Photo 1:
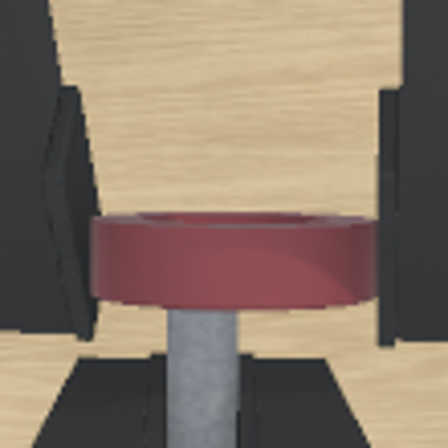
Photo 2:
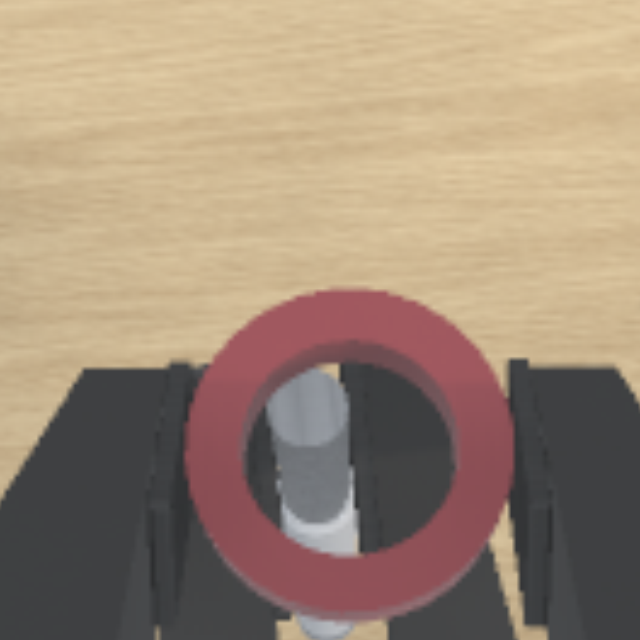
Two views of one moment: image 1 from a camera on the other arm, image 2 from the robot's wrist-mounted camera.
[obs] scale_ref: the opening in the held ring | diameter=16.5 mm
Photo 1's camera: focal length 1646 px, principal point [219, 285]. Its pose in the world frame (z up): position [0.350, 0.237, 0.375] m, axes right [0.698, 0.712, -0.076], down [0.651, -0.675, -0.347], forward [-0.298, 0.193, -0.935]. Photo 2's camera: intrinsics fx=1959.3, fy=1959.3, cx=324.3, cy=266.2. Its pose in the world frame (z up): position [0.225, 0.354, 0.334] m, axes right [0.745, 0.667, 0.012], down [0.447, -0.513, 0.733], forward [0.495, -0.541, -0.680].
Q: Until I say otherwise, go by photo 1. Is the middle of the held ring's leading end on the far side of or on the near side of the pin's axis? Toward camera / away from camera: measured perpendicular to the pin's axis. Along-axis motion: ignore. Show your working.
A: Photo 1: leading end at [234, 295], pin at [202, 307]
Photo 2: leading end at [349, 463], pin at [307, 407]
Let g be the gap along the axis, d the offset away from photo 1's camera, and s the offset to the right in photo 1
s ≈ 2.8 mm
In photo 1 it looks 1.0 mm out along the axis: 0.99 g + 0.11 d = 1.0
In photo 2 it looks -4.7 mm out along the axis: 0.23 g + 0.97 d + 0.01 s = -4.7
Solving: g = 1.6 mm, d = -5.3 mm
Answer: Near side
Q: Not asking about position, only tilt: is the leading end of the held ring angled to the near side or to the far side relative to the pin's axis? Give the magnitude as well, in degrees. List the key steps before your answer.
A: If it were straight, the held ring would be seen about 84° from end-on
It's seen about 84° from end-on
Its rear end leans 84 - 84 = 0°
Answer: 0 deg
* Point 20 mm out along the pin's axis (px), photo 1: [203, 84]
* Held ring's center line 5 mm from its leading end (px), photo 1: [234, 238]
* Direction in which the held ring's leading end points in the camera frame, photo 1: [-0.01, 1.00, 0.10]
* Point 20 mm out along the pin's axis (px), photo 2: [301, 343]
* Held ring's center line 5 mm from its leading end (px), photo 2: [349, 450]
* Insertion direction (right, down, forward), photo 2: [0.01, 0.29, 0.96]
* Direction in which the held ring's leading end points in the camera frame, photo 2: [0.01, 0.29, 0.96]
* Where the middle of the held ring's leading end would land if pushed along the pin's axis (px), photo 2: [349, 467]
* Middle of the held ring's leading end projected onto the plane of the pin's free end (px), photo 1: [233, 314]
